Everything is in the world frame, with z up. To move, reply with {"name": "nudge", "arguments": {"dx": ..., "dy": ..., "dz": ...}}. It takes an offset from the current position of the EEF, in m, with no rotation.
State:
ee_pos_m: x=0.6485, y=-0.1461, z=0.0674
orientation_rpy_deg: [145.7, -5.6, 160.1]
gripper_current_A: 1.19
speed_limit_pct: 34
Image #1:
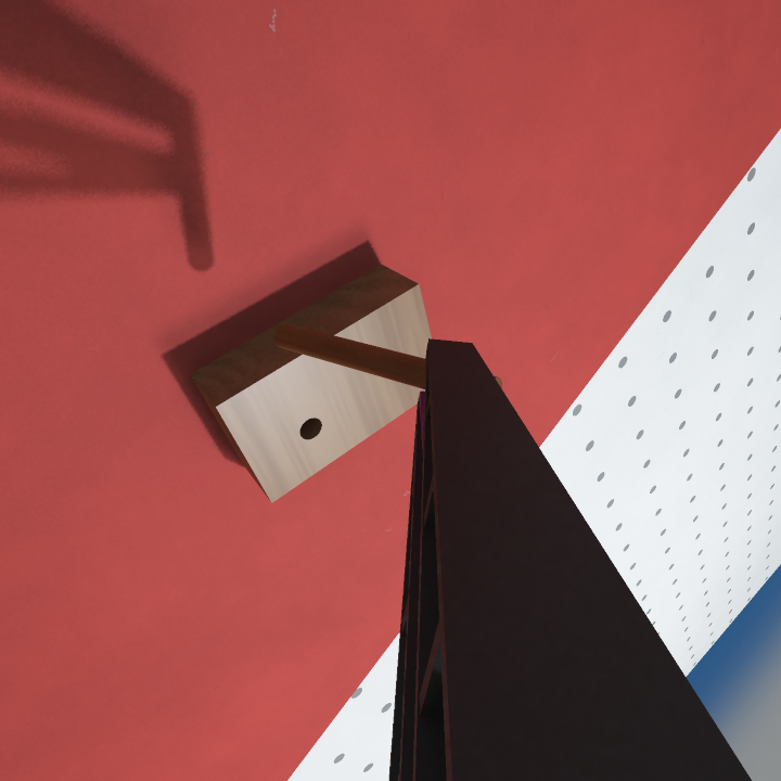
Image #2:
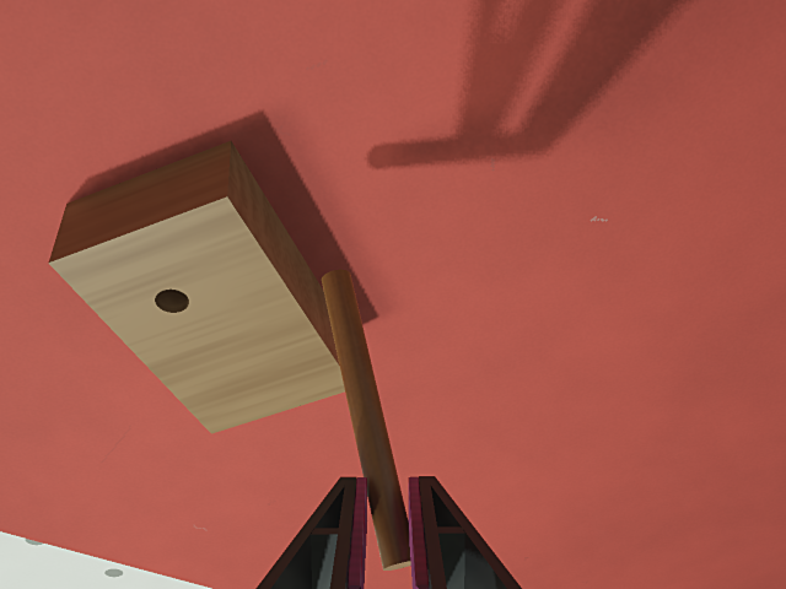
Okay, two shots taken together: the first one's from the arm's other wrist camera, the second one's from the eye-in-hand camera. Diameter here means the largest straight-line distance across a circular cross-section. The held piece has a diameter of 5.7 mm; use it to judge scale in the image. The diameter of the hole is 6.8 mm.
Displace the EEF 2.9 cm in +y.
{"name": "nudge", "arguments": {"dx": 0.0000, "dy": 0.0290, "dz": 0.0000}}
